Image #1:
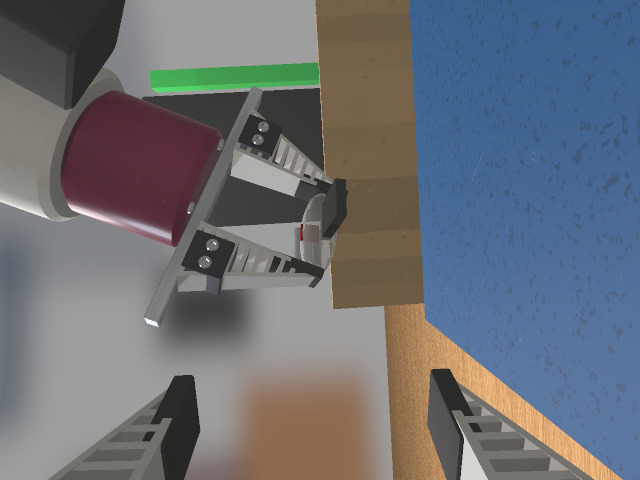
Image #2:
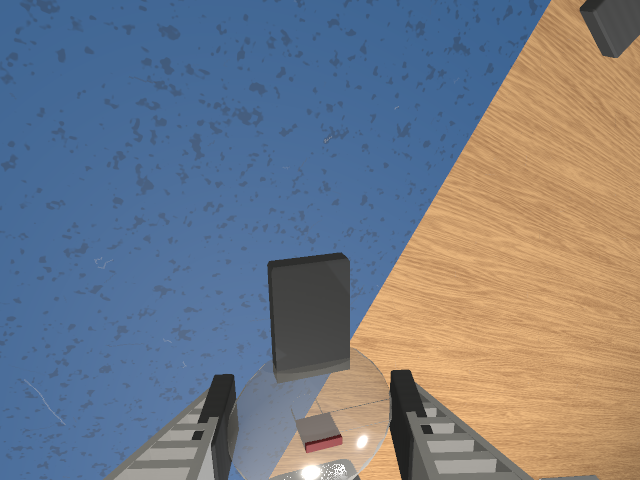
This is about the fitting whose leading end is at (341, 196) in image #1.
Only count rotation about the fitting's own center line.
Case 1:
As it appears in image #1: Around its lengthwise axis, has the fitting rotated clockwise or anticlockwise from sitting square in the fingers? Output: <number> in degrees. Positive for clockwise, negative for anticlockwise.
-16.6
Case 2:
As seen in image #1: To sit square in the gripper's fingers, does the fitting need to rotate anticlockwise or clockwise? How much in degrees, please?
Clockwise, 16.6 degrees
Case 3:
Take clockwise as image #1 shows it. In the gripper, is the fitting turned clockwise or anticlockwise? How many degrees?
Anticlockwise, 16.6 degrees
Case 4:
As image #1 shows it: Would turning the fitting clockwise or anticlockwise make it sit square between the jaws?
Clockwise
